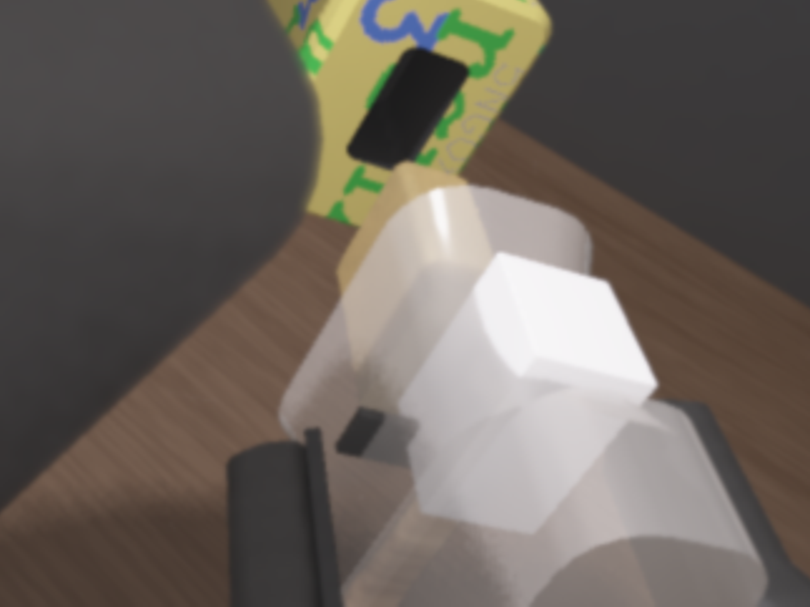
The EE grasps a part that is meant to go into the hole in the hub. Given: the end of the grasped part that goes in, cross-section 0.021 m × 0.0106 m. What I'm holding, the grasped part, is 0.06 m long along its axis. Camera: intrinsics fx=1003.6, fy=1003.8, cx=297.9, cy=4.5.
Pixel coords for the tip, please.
[400, 225]
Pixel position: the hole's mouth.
[407, 111]
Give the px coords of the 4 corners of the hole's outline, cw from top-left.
[408, 41], [475, 66], [406, 176], [340, 155]
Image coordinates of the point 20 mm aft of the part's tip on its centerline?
[430, 342]
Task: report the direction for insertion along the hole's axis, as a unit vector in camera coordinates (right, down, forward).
[-0.12, -0.49, 0.86]
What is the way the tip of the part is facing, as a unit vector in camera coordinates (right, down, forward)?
[-0.09, -0.49, 0.87]
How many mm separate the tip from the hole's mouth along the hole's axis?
23.5 mm
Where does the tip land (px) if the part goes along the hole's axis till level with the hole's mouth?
[368, 121]
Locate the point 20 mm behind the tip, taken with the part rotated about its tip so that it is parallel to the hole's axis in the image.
[436, 343]
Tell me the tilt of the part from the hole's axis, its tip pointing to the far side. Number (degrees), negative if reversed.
+1
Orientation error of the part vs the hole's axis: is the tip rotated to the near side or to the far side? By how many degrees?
1° to the far side
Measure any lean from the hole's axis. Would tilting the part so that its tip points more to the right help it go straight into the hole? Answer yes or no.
no
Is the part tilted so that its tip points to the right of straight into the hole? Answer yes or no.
yes
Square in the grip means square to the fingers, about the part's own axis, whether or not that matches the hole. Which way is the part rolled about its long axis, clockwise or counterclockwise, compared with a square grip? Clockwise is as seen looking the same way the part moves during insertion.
Clockwise
